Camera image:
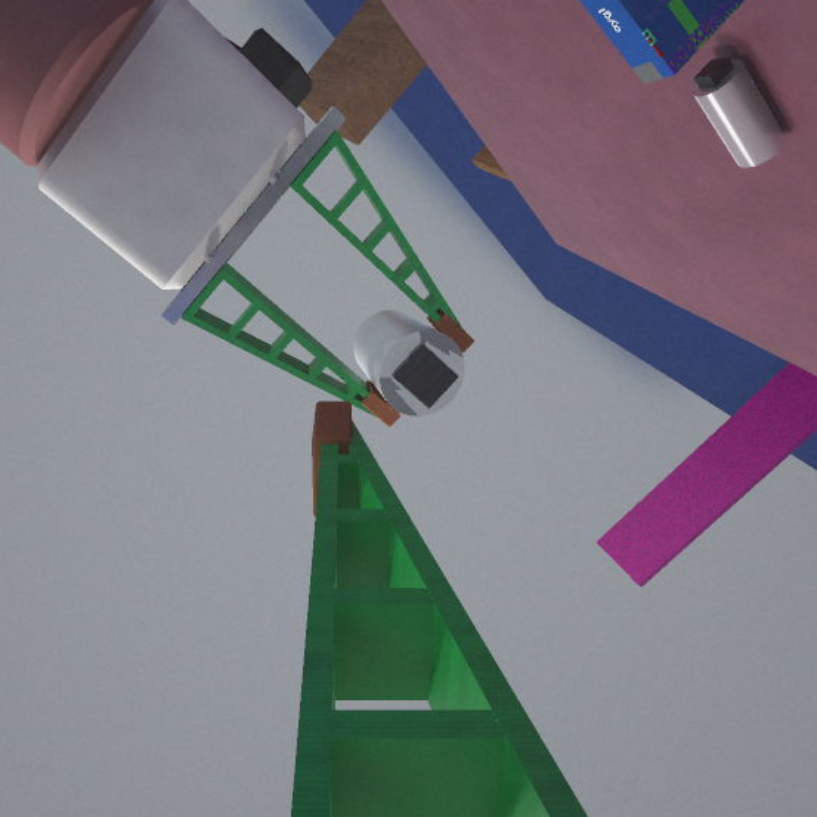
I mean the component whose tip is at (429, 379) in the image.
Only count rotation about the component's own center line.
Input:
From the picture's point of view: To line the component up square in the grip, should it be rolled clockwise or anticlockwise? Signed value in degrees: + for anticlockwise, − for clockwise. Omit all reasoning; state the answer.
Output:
0
